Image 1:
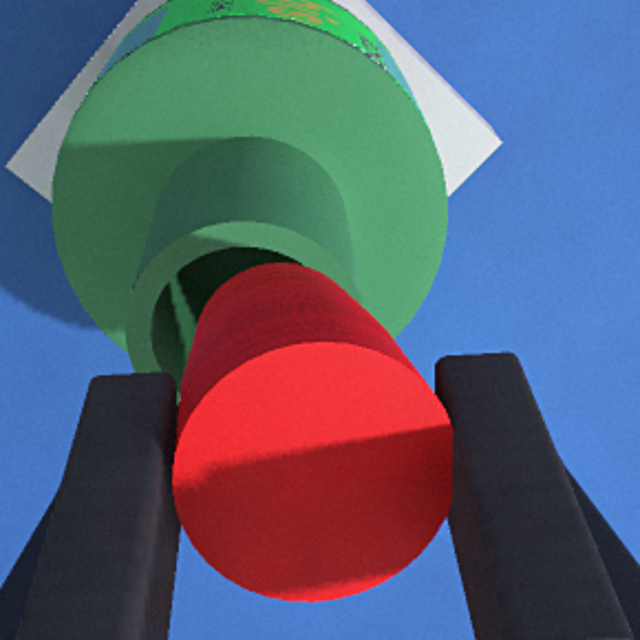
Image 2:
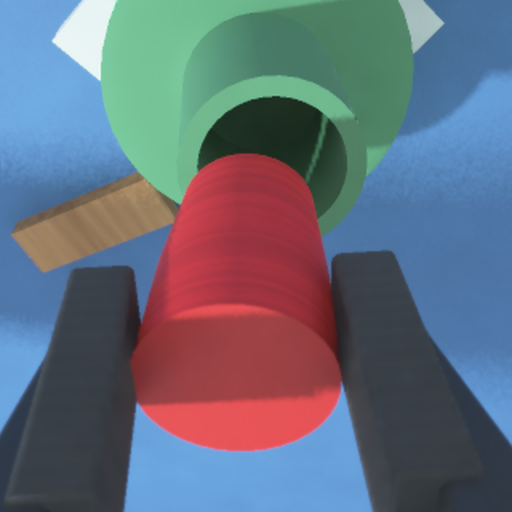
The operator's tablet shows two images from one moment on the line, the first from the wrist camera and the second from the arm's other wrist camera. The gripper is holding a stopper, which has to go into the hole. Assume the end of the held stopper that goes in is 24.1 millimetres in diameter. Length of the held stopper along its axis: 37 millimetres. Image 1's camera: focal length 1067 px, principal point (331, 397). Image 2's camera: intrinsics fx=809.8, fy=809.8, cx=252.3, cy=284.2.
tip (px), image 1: (279, 344)
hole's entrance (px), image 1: (246, 336)
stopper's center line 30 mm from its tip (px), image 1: (309, 447)
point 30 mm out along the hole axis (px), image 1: (240, 462)
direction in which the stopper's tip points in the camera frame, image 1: [-0.14, -0.37, 0.92]
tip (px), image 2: (248, 210)
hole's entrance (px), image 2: (272, 169)
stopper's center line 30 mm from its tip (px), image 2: (238, 345)
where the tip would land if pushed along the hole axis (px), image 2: (246, 186)
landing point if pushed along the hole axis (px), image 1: (279, 314)

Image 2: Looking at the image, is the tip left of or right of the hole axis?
left

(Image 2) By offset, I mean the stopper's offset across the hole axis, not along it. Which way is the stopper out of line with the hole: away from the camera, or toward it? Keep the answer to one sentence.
It is out of line away from the camera.

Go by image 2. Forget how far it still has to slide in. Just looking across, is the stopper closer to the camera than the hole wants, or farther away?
farther away

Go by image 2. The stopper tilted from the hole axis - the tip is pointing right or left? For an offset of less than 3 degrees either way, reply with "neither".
right

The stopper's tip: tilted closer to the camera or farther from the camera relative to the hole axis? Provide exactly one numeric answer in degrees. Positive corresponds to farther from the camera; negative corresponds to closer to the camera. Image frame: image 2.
-7

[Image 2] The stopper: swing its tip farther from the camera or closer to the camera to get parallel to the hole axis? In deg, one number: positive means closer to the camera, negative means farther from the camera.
-7

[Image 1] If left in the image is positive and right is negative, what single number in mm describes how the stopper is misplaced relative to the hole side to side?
-4.1 mm
